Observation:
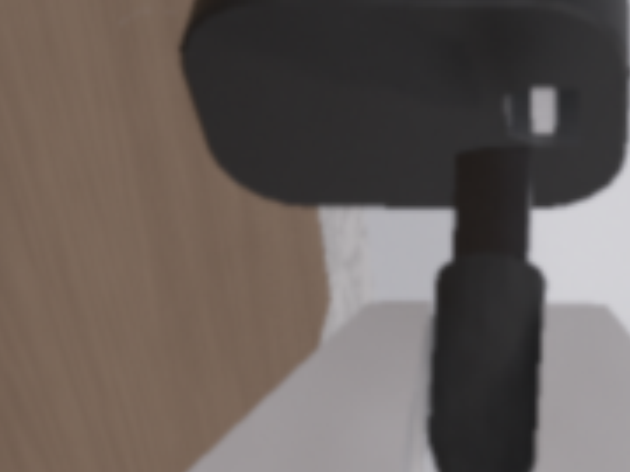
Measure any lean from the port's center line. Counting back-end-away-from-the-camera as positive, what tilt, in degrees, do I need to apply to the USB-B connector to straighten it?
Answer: -14 degrees
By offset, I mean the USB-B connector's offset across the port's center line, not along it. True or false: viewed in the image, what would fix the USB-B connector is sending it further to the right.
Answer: True
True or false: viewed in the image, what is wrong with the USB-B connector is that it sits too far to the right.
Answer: False
